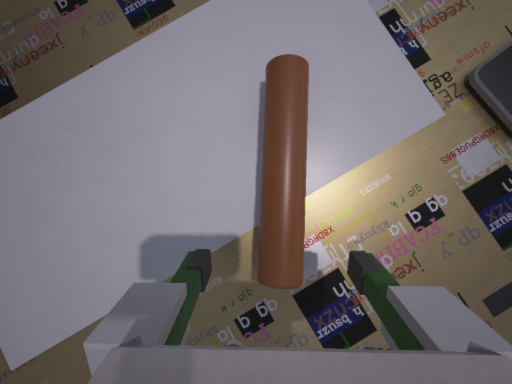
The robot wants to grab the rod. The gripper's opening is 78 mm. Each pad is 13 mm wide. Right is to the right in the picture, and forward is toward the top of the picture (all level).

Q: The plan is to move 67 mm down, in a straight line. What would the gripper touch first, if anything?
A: The table

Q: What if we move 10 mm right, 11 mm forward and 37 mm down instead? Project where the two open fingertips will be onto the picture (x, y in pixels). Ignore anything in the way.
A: [235, 234] and [341, 235]

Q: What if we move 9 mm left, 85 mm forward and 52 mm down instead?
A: [215, 143] and [309, 143]

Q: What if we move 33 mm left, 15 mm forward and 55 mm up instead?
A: [81, 251] and [310, 254]

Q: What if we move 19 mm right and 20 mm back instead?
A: [243, 296] and [382, 298]

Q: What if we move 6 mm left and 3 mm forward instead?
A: [201, 255] and [337, 256]
